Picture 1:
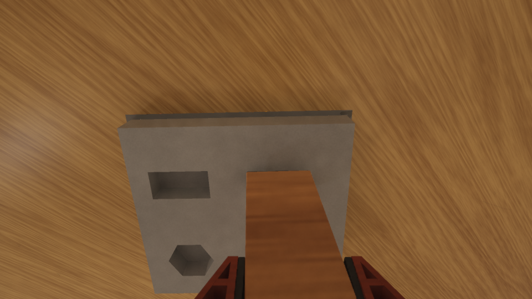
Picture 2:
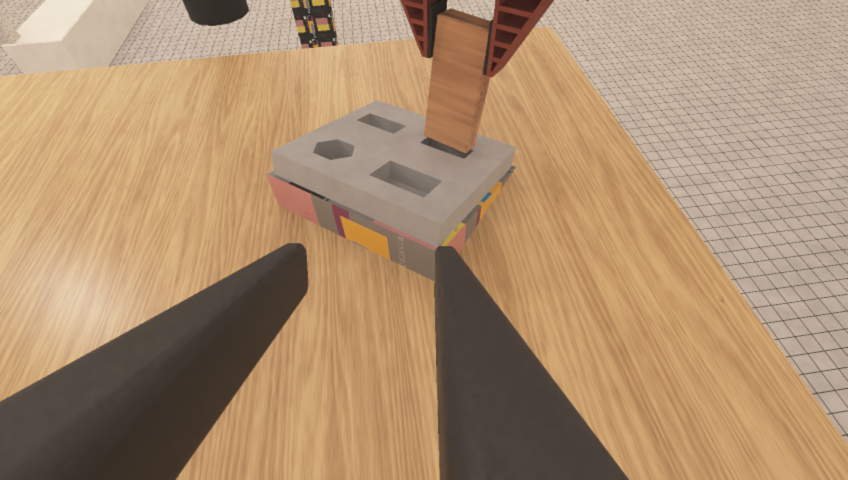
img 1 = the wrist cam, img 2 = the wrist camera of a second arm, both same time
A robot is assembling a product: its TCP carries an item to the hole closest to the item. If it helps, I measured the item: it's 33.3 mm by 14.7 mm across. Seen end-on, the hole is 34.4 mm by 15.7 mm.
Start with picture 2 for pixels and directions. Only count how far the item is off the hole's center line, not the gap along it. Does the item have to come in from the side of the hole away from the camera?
Yes

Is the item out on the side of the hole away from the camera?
Yes

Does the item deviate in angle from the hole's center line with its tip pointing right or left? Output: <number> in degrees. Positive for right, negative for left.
-0.6

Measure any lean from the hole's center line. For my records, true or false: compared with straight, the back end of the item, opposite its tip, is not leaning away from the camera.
True

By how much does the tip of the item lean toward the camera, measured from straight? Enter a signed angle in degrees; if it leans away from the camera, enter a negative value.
-7.0°

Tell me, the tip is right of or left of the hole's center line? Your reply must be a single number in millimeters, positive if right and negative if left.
1.1
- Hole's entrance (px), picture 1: (278, 183)
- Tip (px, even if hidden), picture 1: (278, 182)
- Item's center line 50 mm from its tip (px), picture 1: (290, 257)
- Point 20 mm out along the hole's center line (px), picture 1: (279, 203)
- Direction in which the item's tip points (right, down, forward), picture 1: [-0.05, -0.46, 0.88]
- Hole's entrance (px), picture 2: (446, 146)
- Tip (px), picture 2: (449, 140)
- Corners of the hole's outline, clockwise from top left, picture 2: (419, 142), (430, 135), (474, 150), (464, 159)
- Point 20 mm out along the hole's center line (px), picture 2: (451, 118)
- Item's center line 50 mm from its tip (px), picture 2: (461, 68)
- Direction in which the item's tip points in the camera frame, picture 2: [-0.10, 0.68, 0.72]
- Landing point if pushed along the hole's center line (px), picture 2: (448, 144)
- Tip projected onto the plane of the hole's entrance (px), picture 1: (277, 179)
